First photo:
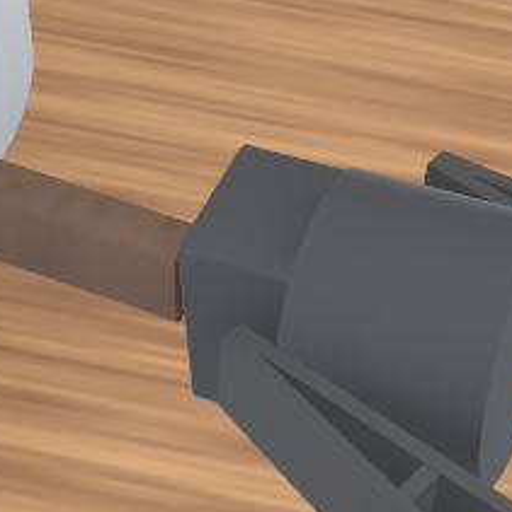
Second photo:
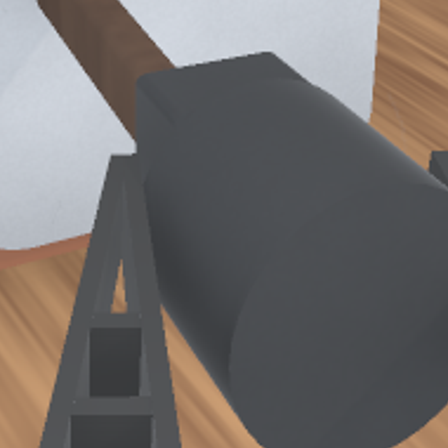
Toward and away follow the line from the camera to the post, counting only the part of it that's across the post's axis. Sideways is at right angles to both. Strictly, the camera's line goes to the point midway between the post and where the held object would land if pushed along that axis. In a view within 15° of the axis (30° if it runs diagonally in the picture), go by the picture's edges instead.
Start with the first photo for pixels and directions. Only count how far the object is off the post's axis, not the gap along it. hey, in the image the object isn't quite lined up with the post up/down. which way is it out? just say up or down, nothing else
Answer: up
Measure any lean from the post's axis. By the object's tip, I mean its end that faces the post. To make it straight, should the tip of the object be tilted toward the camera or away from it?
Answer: The tip should be tilted 3.7° toward the camera.
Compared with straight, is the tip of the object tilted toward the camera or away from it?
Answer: The tip is tilted 3.7° away from the camera.
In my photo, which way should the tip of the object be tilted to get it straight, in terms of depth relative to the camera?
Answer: Toward the camera
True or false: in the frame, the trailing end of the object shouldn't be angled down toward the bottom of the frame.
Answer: False
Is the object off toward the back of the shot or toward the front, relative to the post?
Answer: Toward the front
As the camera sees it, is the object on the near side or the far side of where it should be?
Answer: the near side
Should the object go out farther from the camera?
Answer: Yes
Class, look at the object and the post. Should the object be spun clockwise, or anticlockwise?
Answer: anticlockwise
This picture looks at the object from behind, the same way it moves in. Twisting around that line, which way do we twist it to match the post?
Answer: Counterclockwise.
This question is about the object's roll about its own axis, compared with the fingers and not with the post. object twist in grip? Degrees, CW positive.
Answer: -1.7°
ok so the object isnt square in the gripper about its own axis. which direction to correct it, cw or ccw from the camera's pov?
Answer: cw
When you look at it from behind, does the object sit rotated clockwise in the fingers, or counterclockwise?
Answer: counterclockwise
